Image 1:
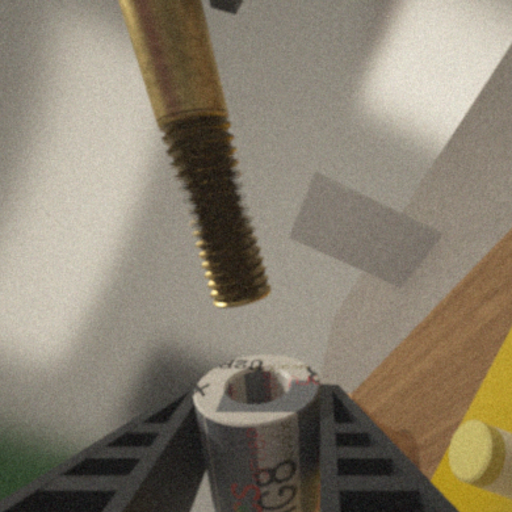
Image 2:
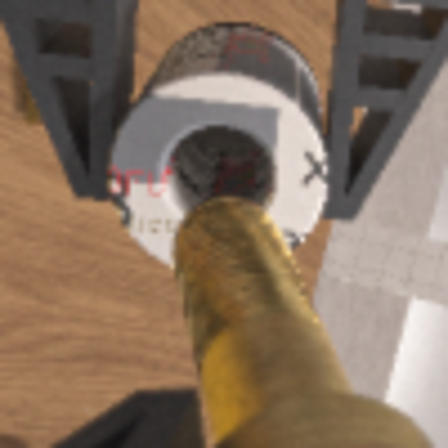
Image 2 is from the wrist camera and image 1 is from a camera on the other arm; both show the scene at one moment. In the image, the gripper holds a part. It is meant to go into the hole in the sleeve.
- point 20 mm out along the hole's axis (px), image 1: [251, 295]
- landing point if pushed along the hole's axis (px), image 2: [234, 197]
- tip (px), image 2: [226, 245]
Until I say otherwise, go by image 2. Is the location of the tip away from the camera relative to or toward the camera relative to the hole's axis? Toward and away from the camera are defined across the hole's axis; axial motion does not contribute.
away
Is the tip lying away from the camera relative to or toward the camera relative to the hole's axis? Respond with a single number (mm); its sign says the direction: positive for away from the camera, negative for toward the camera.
2.1
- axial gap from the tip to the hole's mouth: 18.6 mm
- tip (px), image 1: [243, 297]
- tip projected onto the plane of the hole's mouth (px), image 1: [250, 377]
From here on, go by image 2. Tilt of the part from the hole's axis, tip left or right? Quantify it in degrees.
10 deg left
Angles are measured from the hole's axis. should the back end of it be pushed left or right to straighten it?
left
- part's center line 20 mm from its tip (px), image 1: [213, 191]
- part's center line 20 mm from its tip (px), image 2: [251, 320]
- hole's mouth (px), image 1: [258, 383]
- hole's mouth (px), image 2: [218, 178]
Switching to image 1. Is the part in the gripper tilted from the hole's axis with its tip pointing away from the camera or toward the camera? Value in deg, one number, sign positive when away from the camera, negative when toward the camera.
-4
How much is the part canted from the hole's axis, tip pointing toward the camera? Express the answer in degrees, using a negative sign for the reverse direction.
4
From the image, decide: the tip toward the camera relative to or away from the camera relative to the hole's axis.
away
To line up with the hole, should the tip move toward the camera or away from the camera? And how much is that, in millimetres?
2.7 mm toward
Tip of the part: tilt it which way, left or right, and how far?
10° to the left
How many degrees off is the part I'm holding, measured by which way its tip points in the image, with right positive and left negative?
10°
